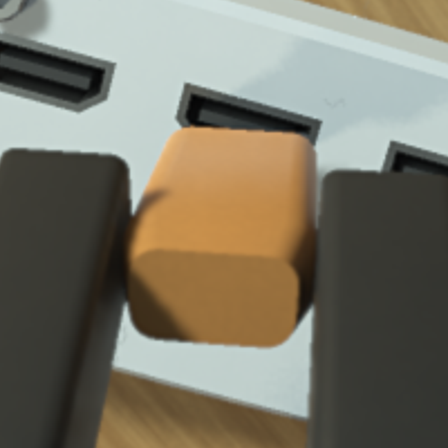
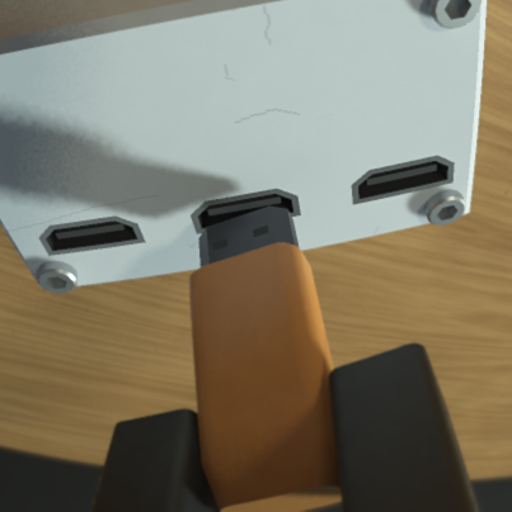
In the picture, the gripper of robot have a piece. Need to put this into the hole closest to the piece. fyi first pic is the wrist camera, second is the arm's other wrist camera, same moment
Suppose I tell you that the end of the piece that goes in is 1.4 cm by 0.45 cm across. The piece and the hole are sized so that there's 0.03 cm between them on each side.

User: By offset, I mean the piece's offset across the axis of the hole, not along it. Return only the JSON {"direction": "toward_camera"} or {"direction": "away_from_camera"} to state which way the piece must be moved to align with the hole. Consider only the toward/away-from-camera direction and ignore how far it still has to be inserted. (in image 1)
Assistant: {"direction": "toward_camera"}
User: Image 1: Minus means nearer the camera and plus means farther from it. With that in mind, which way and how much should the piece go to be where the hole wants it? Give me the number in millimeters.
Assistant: -1 mm
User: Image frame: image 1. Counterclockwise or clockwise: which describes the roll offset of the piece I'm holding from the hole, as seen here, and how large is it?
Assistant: Counterclockwise, 12.4°.
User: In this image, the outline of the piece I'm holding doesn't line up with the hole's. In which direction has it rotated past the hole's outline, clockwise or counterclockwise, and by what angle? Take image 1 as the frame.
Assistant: Counterclockwise, 12.4°.
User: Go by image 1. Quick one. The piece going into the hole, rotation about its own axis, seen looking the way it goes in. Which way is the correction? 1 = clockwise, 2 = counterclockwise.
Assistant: 1
